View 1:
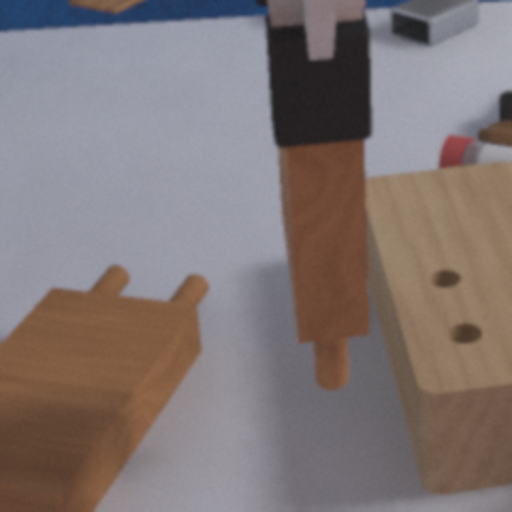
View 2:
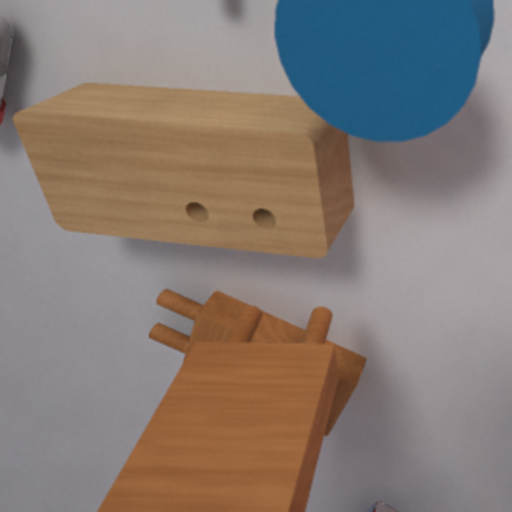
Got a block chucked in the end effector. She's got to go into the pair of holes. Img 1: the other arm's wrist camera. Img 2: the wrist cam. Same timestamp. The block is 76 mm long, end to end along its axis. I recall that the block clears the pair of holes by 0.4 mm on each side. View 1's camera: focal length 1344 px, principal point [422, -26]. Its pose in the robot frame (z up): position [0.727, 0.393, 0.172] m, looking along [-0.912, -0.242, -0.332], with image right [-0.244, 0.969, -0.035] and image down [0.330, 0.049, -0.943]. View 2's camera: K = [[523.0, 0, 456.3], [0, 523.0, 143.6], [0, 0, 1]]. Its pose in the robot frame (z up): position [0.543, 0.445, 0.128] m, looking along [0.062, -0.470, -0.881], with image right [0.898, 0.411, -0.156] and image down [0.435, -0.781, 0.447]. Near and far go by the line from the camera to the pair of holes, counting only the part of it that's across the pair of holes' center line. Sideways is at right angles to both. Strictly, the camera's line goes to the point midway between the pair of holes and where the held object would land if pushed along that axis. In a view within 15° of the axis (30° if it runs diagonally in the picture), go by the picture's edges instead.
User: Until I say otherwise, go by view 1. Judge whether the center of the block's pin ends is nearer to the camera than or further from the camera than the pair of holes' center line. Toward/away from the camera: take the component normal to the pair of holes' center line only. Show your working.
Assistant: View 1: leading end at [326, 341], pair of holes at [454, 305]
View 2: leading end at [287, 312], pair of holes at [230, 215]
Let g be the gap along the axis, d the offset away from view 1's camera, and s the offset to the right in view 1
s ≈ -24.6 mm
In view 1 it looks -5.8 mm out along the axis: 0.84 g + 0.55 d + 0.03 s = -5.8
In view 2 it looks 29.4 mm across the axis (right is positive): -0.8 d - 0.59 s = 29.4
Solving: g = 6.2 mm, d = -18.6 mm
Answer: nearer

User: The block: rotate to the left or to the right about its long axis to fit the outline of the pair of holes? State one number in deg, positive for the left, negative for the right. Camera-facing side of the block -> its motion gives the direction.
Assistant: -1

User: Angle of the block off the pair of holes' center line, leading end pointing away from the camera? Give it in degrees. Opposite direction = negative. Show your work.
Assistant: Leading end at [326, 341]
30 mm back along its center line: [320, 208]
If it were straight, that would be at [316, 195]
The difference has a component of 12.4 px nearer to the camera
At about 2.84 px/mm, that's 12.4 / 2.84 = 4.4 mm
Its back end leans asin(4.4 / 30) = 8° that way, so its leading end points further from the camera
Answer: 8

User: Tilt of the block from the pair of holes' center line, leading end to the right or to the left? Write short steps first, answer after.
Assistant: Leading end at [326, 341]
30 mm back along its center line: [320, 208]
If it were straight, that would be at [316, 195]
The difference has a component of 4.6 px to the right
At about 5.8 px/mm, that's 4.6 / 5.8 = 0.8 mm
Its back end leans asin(0.8 / 30) = 2° that way, so its leading end points to the left
Answer: left
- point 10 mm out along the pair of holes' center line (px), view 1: [453, 260]
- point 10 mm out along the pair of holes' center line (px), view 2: [209, 238]
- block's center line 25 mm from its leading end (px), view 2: [256, 390]
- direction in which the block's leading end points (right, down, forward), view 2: [0.01, -0.45, 0.89]
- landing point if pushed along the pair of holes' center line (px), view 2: [296, 297]
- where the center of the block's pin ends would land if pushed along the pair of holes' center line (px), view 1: [328, 369]
